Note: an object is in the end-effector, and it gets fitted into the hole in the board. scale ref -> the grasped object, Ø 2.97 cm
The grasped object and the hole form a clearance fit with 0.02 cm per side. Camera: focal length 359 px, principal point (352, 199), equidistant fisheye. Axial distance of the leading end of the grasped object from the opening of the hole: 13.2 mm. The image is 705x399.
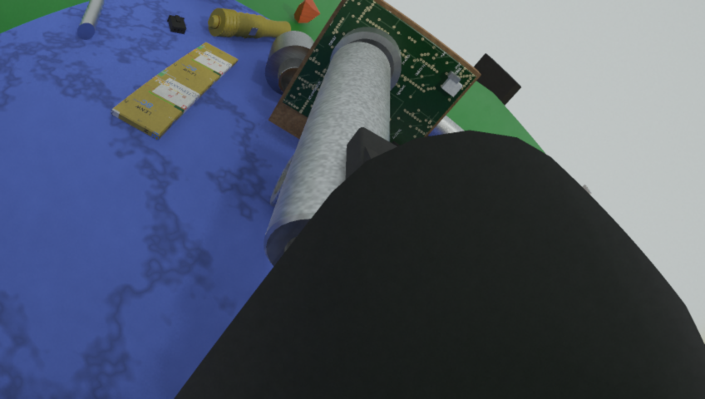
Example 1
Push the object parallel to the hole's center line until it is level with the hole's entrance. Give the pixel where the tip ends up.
(362, 63)
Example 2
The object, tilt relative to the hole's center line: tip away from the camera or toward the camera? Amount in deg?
6° toward
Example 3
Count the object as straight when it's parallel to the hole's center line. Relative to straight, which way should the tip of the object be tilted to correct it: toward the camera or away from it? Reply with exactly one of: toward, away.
away
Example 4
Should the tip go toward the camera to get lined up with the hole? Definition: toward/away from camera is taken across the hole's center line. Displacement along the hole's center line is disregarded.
No
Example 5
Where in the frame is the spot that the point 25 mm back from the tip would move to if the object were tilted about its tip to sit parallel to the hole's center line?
(354, 86)
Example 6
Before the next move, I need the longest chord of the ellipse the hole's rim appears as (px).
57
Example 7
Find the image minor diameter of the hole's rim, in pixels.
54
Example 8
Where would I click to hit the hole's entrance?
(365, 66)
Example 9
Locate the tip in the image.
(359, 70)
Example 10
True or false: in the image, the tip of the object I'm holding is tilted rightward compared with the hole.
False
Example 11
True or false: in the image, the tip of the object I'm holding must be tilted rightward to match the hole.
True
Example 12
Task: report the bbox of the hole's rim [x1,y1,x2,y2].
[336, 38, 394, 92]
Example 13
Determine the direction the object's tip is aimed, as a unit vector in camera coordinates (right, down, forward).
[0.09, -0.68, 0.73]
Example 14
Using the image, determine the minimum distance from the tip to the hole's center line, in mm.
2.0
